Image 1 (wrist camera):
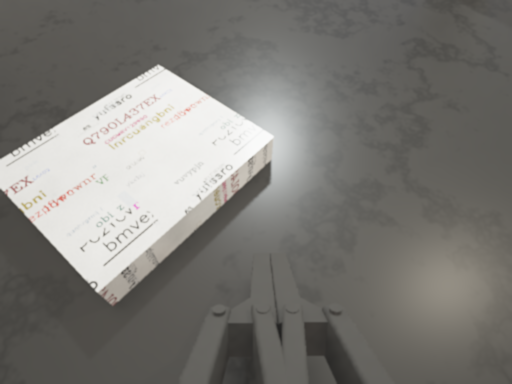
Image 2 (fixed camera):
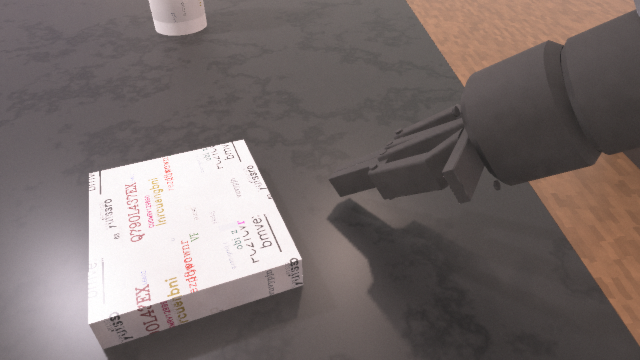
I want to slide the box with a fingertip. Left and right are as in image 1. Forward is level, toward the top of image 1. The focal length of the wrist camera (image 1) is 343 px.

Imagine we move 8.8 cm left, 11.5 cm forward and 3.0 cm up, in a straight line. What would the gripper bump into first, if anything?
The box
